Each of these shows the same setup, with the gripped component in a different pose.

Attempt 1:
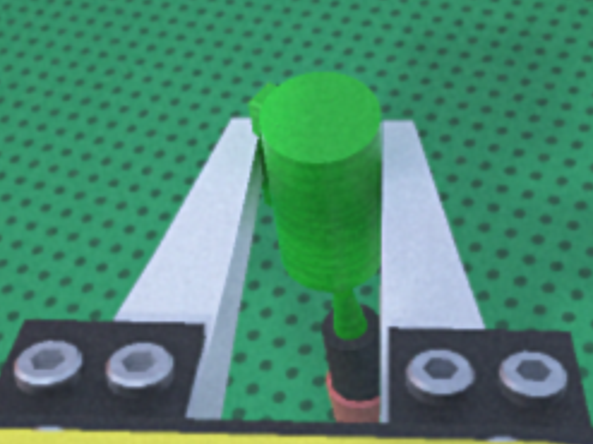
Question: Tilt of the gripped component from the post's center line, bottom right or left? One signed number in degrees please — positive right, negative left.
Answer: -4
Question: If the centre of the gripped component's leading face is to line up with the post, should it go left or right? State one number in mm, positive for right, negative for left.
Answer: 0.0
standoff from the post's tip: 7.6 mm

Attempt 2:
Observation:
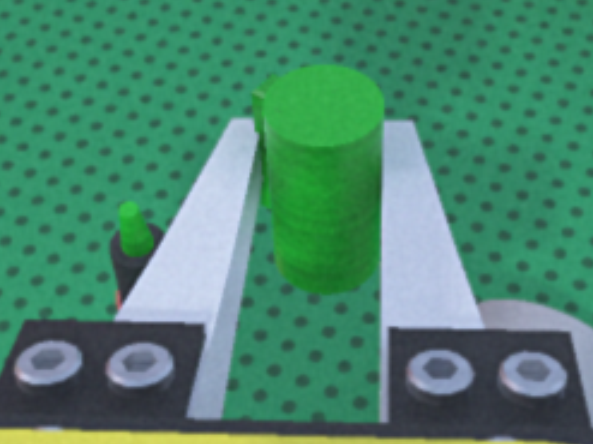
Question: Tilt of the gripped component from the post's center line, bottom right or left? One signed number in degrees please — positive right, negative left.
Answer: -2
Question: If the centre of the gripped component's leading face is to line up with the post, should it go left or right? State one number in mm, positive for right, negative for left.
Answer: -27.2
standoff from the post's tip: 3.3 mm

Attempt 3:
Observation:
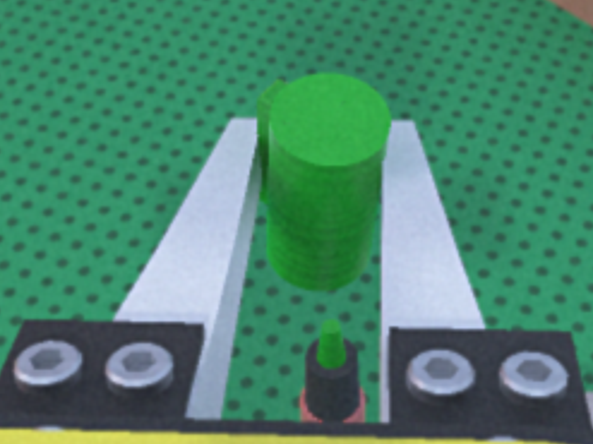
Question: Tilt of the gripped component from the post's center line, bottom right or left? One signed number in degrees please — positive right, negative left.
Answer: -4
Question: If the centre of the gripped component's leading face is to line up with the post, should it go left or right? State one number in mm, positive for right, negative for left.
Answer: 1.6
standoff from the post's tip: 28.9 mm

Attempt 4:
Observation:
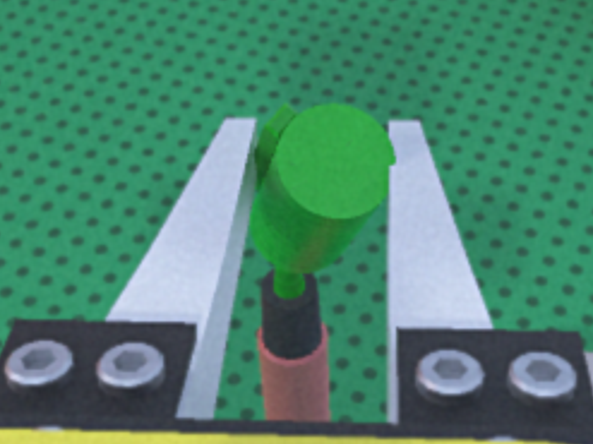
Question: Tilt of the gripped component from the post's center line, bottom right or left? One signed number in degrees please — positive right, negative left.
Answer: -10
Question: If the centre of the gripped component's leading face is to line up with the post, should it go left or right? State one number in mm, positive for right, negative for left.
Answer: -2.2
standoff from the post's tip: 7.8 mm
